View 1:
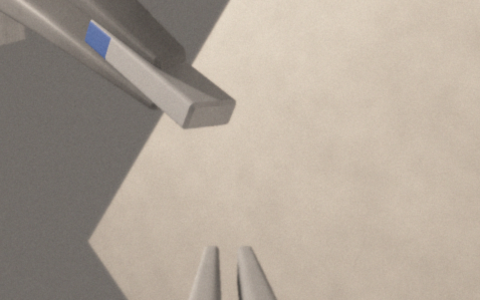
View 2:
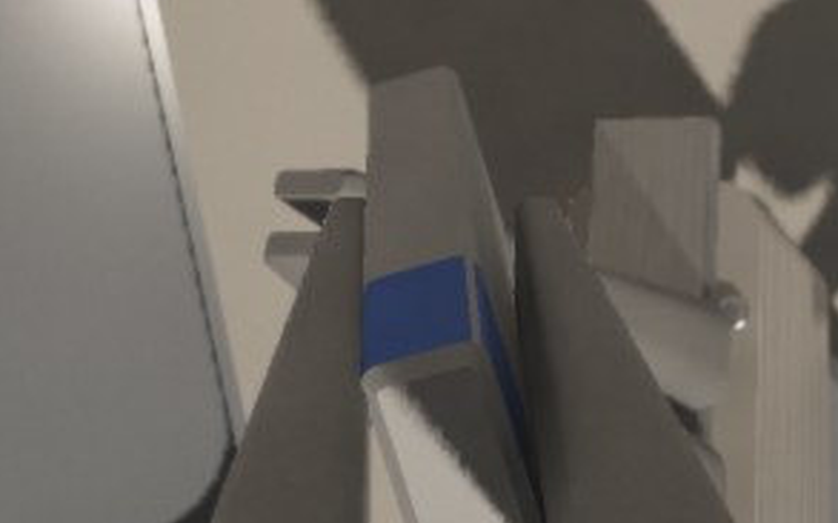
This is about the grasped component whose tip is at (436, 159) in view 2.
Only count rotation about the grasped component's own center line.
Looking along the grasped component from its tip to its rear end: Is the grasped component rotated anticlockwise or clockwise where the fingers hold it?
Clockwise
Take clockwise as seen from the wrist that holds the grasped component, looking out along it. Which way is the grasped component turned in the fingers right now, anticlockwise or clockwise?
Anticlockwise
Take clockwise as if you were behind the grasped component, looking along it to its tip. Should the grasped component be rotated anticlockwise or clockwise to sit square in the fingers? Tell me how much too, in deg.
Clockwise, 17 deg
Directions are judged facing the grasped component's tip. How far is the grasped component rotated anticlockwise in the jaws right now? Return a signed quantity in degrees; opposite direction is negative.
-17
